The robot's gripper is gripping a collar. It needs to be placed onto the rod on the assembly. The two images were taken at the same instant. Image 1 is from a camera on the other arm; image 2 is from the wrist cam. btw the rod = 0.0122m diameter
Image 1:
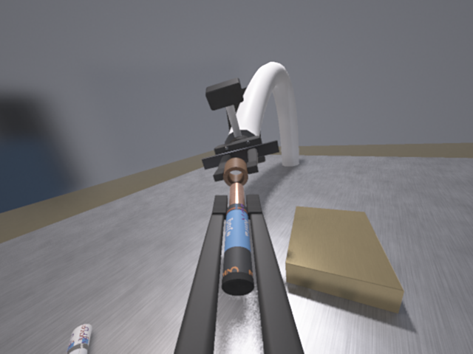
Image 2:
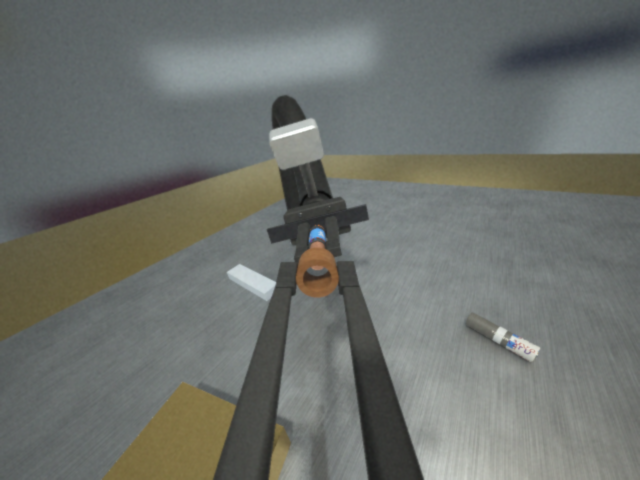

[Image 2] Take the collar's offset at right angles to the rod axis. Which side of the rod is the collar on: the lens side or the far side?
the lens side
